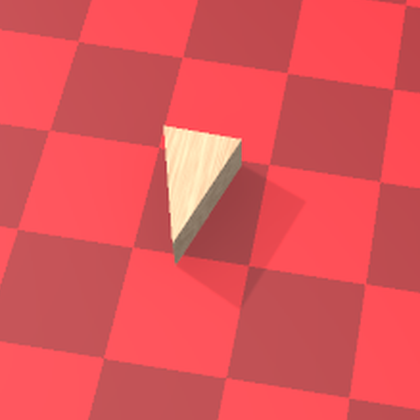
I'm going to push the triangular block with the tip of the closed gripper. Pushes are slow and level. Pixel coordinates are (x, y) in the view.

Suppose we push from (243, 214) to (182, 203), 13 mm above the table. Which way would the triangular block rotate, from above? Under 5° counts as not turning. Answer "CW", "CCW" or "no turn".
CW
